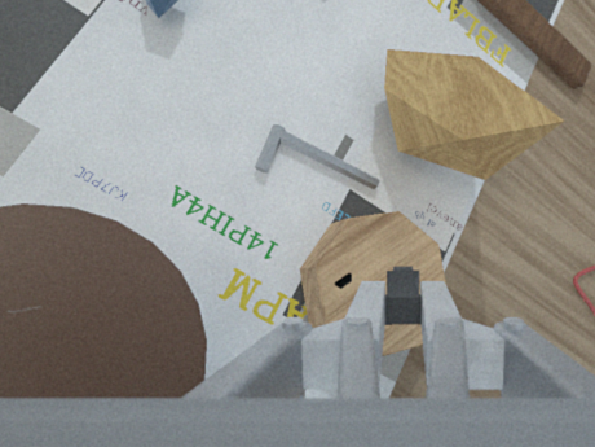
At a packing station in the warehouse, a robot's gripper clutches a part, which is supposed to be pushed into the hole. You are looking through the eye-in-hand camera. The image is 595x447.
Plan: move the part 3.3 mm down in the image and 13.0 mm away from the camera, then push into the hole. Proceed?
No. That move goes the wrong way. Tilt the part's back end 16 deg up in the image and 29 deg away from the camera, pivoting on its leading end. Turn it 29 deg counterclockwise, as seen from its back end. Shift the part 3.3 mm down in the image and 13.0 mm towards the camera. Then guide it straight in.
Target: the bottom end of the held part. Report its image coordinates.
(403, 268)
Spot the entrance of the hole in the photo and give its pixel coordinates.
(344, 281)
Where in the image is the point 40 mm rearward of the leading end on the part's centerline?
(403, 304)
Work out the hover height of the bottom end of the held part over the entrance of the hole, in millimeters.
27.6 mm
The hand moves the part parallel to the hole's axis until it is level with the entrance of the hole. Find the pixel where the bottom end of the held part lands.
(372, 271)
